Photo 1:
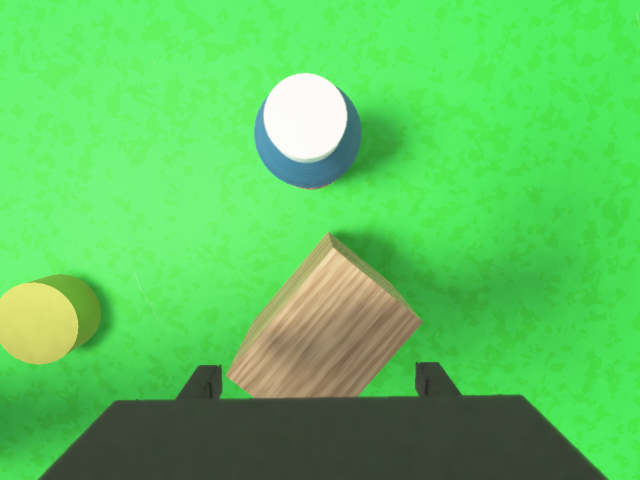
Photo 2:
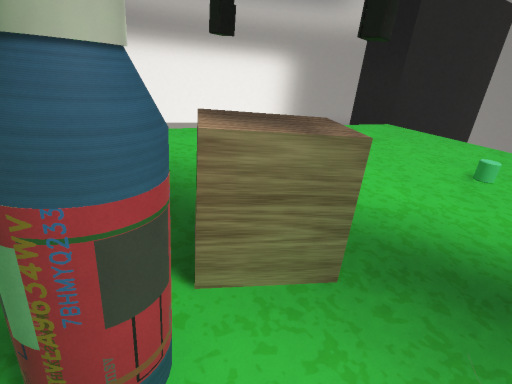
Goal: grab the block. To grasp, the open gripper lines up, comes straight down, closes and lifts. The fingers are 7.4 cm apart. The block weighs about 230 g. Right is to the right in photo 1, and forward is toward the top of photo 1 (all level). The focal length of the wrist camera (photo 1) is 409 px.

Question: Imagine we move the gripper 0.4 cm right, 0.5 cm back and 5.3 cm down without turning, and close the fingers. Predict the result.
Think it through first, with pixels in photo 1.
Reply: Open fingertips: [254, 341] and [398, 339]
Their height above the table: 7.2 cm
Way in: a finger hits the block at [405, 338].
Answer: A finger hits the block on the way in.

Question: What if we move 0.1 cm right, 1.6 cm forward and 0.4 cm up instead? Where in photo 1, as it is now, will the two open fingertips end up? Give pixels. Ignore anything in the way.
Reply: [222, 341] and [422, 338]

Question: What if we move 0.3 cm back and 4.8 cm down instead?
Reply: [244, 339] and [392, 337]

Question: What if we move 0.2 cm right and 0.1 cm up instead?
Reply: [227, 378] and [421, 375]

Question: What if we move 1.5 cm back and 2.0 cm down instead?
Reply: [233, 389] and [403, 386]
